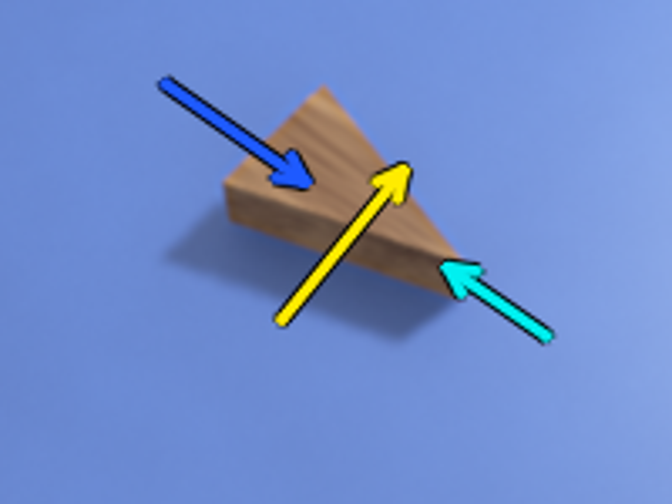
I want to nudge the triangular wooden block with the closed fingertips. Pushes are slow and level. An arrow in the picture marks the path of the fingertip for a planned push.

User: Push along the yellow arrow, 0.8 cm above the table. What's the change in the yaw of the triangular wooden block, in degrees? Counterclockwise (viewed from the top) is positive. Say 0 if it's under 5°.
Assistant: 49

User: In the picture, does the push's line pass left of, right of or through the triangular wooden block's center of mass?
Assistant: Right of it

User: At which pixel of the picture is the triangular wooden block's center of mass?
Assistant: [336, 194]

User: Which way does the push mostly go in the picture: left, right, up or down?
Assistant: up

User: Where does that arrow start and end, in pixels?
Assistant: From [281, 320] to [404, 169]
